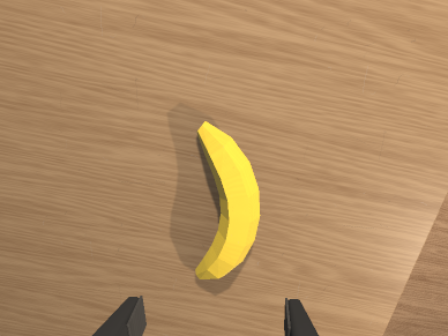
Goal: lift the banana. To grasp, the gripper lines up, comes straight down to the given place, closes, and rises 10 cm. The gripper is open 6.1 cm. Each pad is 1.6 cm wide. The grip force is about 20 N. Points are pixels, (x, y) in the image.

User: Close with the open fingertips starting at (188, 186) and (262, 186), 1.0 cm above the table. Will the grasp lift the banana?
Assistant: Yes.
